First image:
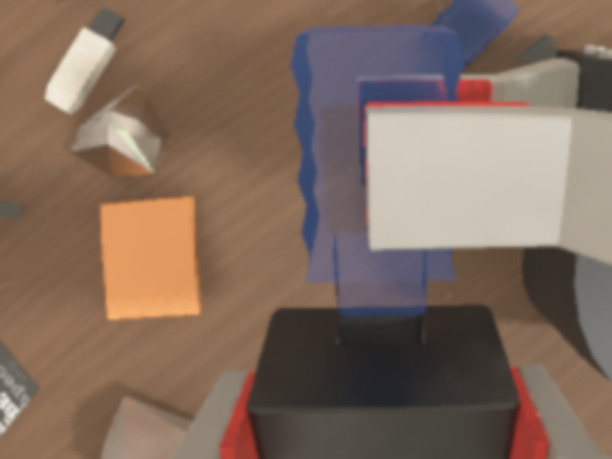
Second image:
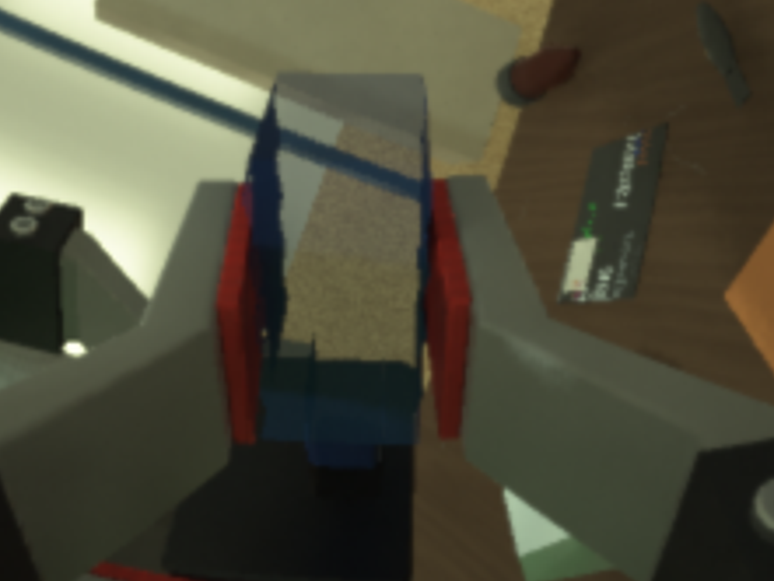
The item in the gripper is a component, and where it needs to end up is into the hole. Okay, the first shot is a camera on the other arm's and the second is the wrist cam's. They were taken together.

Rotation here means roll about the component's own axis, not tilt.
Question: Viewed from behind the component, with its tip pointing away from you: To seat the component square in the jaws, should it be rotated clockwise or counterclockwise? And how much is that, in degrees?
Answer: counterclockwise, 4°

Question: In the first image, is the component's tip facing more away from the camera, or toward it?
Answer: away

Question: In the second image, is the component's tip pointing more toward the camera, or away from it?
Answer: away
